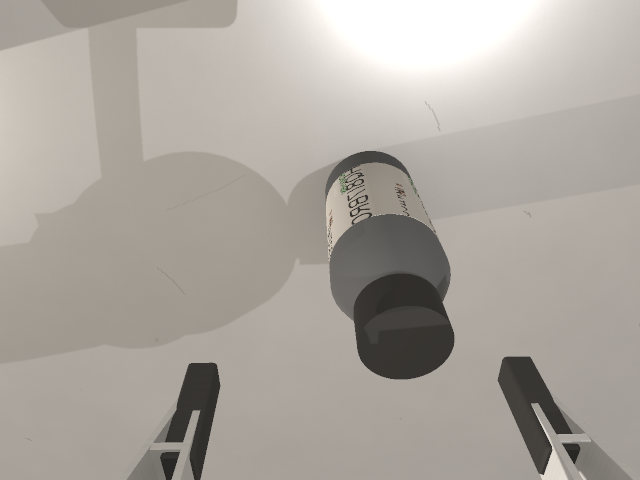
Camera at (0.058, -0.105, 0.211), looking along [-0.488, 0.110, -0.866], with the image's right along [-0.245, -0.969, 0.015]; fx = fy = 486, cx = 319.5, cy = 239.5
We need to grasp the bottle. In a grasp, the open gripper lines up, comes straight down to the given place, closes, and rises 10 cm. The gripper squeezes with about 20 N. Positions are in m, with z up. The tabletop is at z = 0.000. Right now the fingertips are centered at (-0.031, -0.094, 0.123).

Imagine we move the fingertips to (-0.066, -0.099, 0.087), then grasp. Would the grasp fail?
Yes

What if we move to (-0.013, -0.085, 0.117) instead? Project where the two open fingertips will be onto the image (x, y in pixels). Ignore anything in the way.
(161, 312) and (449, 307)

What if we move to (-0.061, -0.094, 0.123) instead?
(256, 449) and (506, 444)

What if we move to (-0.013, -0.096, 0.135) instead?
(188, 357) and (524, 350)

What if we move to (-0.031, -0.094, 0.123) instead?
(218, 374) and (498, 368)

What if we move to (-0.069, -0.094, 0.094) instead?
(271, 391) and (478, 387)

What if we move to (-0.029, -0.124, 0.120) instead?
(331, 336) and (616, 330)

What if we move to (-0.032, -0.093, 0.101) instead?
(227, 322) and (469, 317)

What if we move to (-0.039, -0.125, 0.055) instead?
(334, 238) and (522, 234)
